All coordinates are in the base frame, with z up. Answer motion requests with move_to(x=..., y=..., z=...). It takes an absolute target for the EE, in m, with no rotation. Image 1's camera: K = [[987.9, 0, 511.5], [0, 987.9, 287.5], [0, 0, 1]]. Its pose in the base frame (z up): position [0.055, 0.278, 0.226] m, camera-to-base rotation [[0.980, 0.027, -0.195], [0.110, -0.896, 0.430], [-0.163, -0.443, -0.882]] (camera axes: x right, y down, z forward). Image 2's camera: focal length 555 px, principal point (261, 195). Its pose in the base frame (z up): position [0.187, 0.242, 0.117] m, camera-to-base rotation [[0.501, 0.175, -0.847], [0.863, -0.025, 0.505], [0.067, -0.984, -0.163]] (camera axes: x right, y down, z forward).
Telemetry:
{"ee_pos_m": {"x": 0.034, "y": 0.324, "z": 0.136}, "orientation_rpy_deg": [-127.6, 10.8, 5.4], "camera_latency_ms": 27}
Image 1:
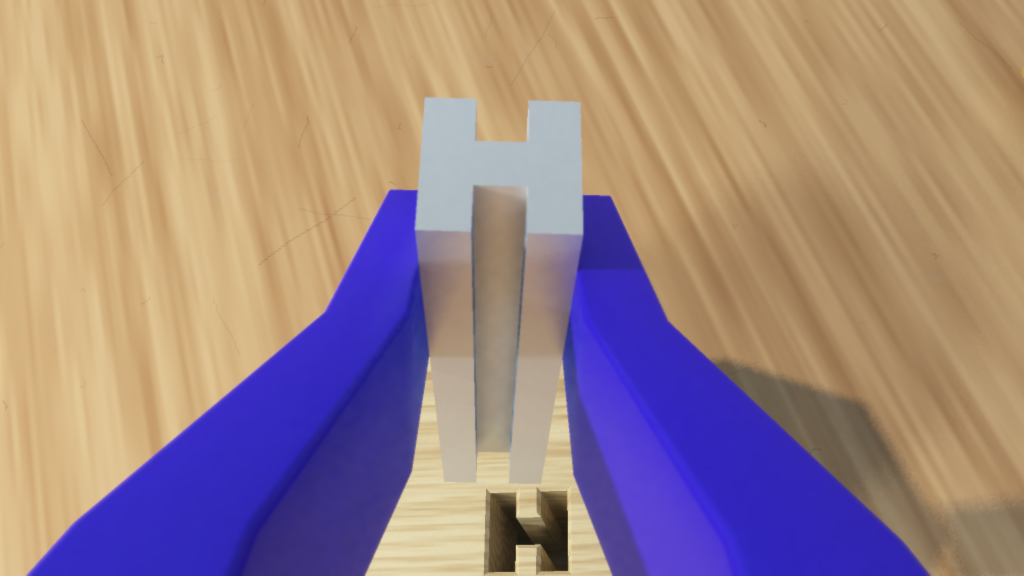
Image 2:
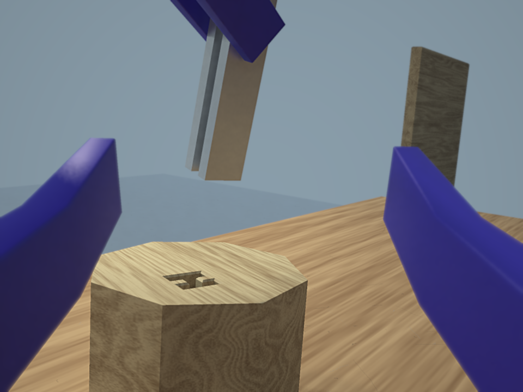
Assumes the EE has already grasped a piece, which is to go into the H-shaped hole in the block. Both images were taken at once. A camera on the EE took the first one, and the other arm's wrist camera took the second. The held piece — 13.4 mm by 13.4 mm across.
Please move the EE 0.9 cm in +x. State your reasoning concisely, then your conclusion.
Now at {"x": 0.034, "y": 0.324, "z": 0.136}
Move by {"x": 0.009, "y": 0.000, "z": 0.000}
x: 0.034 + 0.009 = 0.043
y: 0.324 + 0.000 = 0.324
z: 0.136 + 0.000 = 0.136
Answer: move_to(x=0.043, y=0.324, z=0.136)
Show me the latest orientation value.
[-127.6, 10.8, 5.4]
